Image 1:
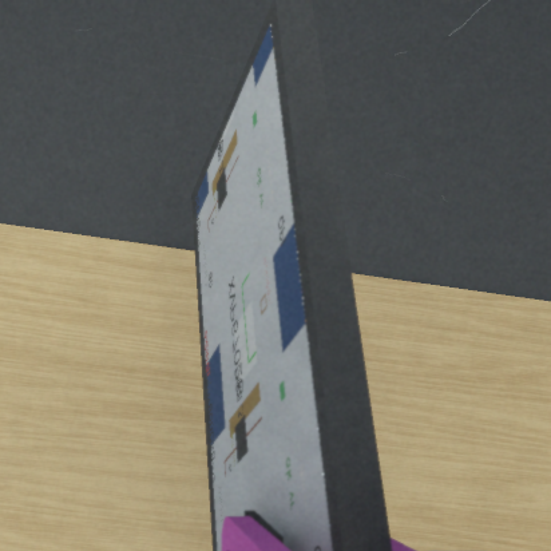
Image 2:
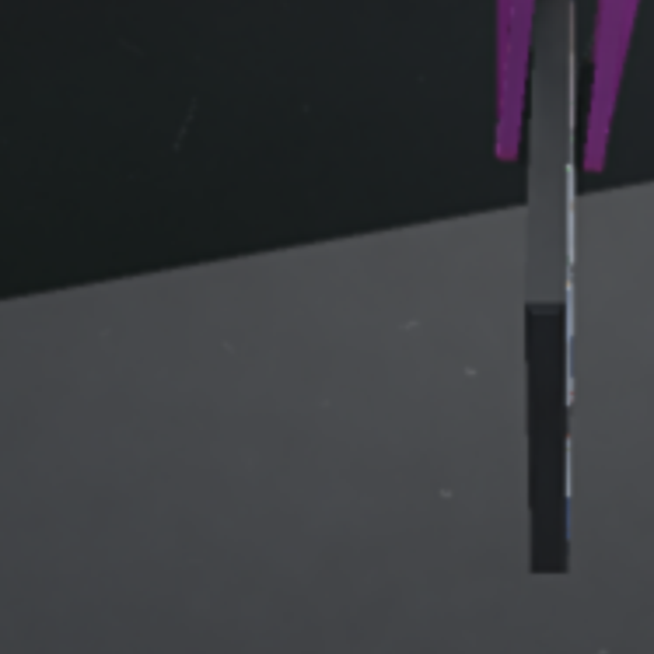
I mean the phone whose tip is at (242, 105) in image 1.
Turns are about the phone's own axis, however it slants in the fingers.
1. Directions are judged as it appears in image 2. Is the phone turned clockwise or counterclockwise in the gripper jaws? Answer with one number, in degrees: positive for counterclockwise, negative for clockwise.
7
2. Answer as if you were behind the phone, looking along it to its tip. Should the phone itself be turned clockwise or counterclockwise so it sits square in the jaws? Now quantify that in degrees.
counterclockwise, 7°
